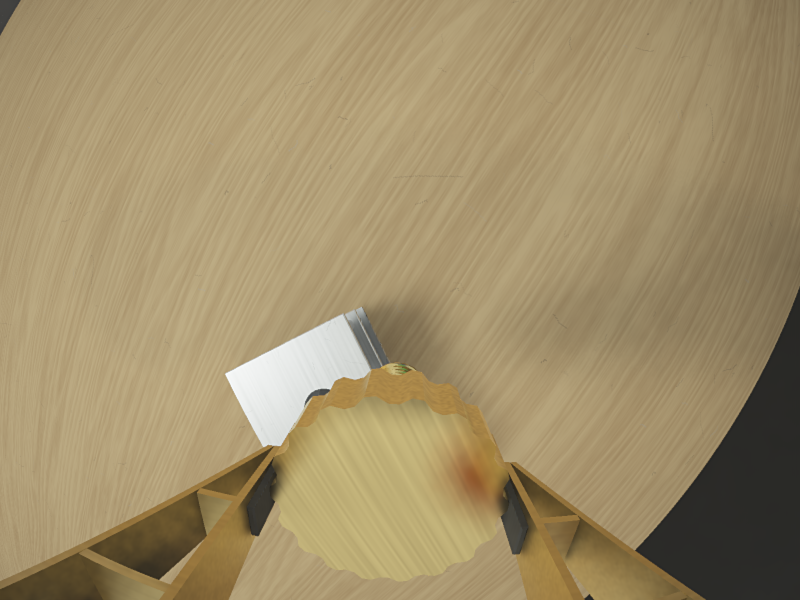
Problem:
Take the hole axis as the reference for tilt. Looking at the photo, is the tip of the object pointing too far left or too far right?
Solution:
It's pointing too far left.
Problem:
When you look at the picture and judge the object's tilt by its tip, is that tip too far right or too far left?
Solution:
The tip is too far left.
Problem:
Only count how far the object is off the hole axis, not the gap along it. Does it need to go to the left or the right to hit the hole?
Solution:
left
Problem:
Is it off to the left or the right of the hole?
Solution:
right
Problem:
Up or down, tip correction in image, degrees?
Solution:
Down 5.4°
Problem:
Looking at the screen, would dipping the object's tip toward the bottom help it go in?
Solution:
Yes
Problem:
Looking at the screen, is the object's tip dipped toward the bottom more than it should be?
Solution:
No
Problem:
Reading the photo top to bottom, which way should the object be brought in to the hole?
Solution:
Toward the bottom
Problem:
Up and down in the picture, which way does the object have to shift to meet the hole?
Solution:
Down
